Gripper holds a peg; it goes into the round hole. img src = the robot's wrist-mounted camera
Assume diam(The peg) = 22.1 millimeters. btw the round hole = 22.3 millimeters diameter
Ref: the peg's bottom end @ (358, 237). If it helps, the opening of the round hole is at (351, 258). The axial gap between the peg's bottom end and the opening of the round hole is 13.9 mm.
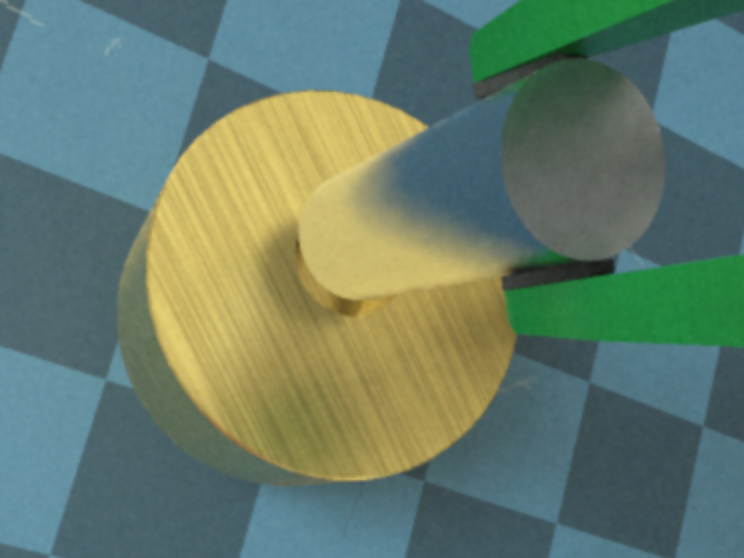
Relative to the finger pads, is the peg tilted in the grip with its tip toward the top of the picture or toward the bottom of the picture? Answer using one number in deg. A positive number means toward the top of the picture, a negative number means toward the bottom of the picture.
0.0
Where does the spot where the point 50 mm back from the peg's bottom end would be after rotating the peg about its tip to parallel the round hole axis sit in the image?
(488, 140)
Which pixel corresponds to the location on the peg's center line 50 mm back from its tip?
(496, 190)
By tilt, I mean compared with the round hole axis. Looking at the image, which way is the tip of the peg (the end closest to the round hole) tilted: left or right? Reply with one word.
left
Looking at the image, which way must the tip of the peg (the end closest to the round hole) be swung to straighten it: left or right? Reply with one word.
right
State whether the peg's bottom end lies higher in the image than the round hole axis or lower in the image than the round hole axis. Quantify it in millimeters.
higher, 0.2 mm
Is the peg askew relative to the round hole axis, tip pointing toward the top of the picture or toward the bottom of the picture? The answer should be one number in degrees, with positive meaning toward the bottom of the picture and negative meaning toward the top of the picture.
-7.4
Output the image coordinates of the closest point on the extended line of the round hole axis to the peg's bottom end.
(377, 240)
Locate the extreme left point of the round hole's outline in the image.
(295, 252)
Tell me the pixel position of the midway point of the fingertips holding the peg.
(500, 188)
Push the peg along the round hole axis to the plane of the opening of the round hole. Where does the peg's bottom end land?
(333, 255)
